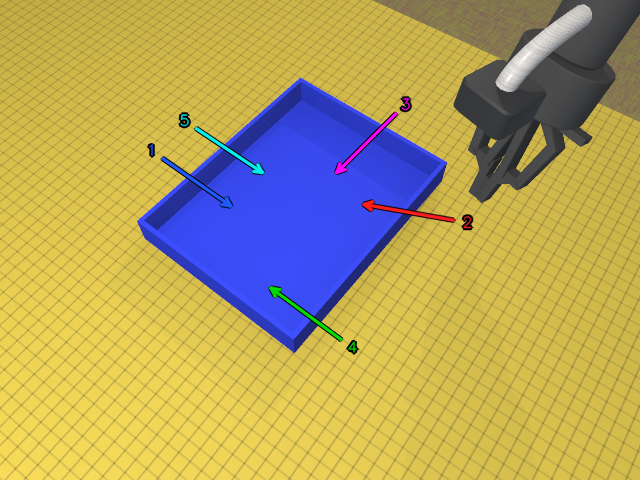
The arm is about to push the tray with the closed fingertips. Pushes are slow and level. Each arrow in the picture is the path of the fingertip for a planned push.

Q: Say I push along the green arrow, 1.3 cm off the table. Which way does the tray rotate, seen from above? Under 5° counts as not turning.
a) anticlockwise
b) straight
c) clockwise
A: c
